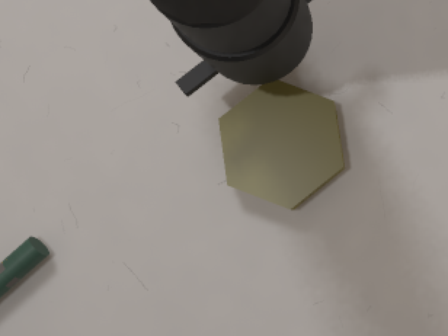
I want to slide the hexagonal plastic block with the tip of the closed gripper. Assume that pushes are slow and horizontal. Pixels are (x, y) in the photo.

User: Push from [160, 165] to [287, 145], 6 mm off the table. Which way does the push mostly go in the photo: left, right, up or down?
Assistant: right

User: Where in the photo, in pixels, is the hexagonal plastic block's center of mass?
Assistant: [282, 144]

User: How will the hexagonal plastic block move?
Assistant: It slides along with almost no turn.
